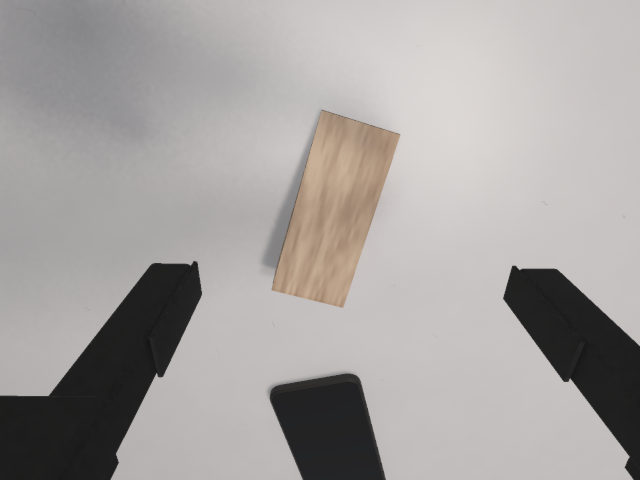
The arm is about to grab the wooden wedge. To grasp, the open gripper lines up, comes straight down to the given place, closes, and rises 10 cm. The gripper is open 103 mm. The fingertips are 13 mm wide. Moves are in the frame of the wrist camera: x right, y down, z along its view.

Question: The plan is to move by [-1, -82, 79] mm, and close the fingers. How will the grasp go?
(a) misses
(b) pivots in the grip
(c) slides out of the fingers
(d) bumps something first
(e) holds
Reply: c

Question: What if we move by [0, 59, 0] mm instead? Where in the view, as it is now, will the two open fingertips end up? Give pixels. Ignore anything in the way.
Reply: [200, 454] and [506, 457]

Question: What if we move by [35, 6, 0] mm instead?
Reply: [305, 297] and [611, 301]

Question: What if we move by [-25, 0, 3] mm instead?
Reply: [130, 277] and [431, 281]

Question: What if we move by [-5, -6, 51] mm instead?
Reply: [222, 253] and [442, 256]

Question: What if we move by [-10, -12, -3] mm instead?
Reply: [165, 241] and [481, 245]

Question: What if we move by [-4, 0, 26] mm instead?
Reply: [210, 271] and [465, 275]

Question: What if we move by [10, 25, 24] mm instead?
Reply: [243, 336] and [502, 339]
